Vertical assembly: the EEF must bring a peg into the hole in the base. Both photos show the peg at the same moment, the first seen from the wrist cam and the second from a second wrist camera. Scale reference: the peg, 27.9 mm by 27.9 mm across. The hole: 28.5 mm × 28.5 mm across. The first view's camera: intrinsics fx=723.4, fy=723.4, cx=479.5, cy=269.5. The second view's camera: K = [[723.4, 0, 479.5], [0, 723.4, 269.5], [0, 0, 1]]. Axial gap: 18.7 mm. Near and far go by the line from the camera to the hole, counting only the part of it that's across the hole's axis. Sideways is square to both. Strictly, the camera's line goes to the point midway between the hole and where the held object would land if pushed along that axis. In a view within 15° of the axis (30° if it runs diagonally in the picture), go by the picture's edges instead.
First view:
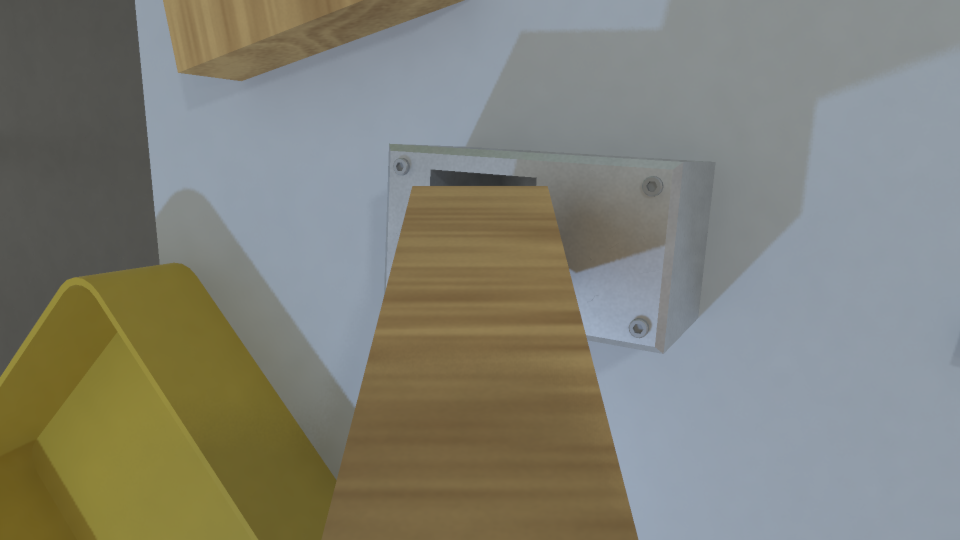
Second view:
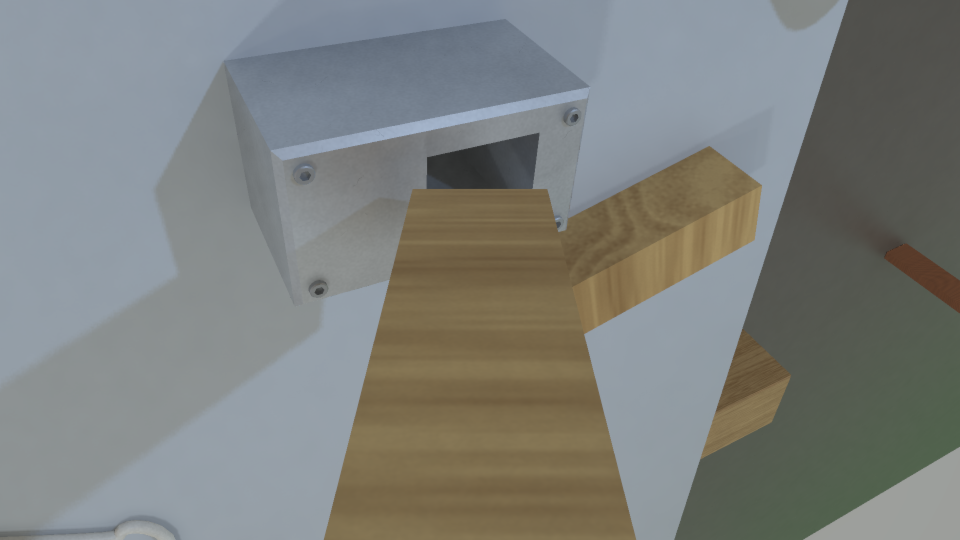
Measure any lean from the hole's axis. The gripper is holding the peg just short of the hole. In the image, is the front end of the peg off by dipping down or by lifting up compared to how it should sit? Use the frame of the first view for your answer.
up
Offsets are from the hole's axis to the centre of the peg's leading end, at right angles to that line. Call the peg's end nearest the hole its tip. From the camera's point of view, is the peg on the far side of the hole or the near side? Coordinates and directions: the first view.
The near side
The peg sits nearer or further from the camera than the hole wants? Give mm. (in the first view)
Nearer, 9.3 mm.
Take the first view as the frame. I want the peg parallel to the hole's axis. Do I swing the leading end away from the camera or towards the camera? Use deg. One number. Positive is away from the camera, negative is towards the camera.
-22
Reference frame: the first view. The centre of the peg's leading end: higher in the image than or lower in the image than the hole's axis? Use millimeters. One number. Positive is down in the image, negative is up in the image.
3.5
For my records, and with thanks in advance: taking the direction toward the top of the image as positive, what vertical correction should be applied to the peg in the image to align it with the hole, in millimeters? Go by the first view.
+3.5 mm
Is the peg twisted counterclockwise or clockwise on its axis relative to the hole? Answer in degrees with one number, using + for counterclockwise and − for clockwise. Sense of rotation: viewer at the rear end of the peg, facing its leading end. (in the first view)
-1
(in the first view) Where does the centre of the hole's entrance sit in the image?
[478, 232]
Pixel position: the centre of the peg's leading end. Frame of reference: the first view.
[480, 247]
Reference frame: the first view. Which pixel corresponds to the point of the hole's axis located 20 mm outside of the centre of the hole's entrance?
[437, 240]
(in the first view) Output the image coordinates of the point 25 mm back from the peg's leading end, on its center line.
[480, 302]
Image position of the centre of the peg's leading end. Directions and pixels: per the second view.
[479, 250]
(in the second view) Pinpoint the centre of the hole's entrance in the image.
[481, 196]
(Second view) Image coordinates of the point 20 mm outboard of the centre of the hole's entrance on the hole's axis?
[522, 245]
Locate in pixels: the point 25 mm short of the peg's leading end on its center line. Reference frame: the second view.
[479, 306]
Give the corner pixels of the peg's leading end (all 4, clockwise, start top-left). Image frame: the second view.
[412, 189], [547, 189], [542, 307], [417, 307]
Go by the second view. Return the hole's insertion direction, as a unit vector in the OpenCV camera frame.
[-0.45, -0.61, 0.66]
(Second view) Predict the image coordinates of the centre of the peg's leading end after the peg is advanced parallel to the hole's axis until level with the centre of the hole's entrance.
[443, 203]
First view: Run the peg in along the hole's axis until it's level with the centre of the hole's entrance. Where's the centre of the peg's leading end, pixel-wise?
[515, 239]
